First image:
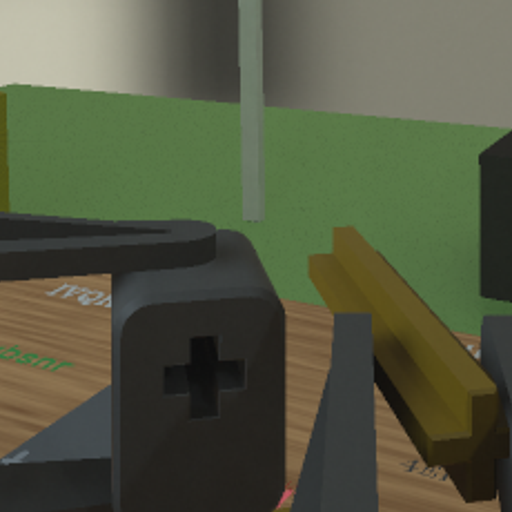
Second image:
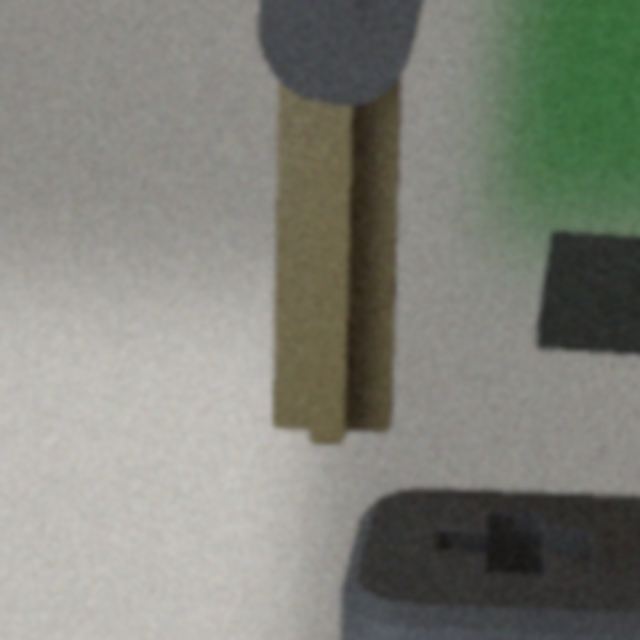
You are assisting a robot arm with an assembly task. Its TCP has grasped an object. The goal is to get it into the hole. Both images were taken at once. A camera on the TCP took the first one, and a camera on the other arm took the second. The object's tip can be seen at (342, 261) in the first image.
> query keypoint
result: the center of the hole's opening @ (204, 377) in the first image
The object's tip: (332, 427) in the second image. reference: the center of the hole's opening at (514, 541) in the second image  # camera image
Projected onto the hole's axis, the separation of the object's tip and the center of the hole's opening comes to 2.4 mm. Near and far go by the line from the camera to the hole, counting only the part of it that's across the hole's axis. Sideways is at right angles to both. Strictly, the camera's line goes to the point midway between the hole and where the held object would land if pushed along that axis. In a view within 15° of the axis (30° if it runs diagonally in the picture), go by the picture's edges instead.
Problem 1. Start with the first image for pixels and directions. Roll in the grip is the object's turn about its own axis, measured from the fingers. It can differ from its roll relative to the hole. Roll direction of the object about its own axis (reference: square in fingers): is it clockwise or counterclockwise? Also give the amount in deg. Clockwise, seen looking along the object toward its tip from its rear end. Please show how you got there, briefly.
Across its tip, its midline runs from (309, 264) to (374, 259)
Square in the fingers, that would run from (309, 264) to (374, 259)
So it's rolled about 0°
Answer: 0°
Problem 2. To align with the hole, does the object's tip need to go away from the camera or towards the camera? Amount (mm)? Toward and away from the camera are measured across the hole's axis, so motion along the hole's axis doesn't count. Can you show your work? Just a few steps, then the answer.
The first image: tip at (342, 261), hole at (204, 377)
The second image: tip at (332, 427), hole at (514, 541)
Let g be the gap along the axis, d the offset away from the first image's camera, and s the offset to the right in the first image
s ≈ 27.9 mm
In the first image it looks -10.7 mm out along the axis: 0.41 g + 0.9 d - 0.18 s = -10.7
In the second image it looks 10.3 mm out along the axis: 0.93 g + 0.16 d + 0.33 s = 10.3
Solving: g = 2.5 mm, d = -7.4 mm
Answer: away, 7.4 mm
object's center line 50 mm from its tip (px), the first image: (444, 395)
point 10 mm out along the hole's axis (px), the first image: (211, 405)
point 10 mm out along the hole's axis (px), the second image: (519, 428)
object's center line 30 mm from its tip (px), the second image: (339, 134)
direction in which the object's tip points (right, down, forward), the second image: [-0.03, 0.99, 0.11]
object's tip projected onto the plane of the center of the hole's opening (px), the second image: (332, 450)
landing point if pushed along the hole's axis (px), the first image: (339, 257)
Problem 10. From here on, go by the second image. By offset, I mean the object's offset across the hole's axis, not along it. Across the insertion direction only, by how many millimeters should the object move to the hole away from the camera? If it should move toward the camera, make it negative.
-23.2 mm
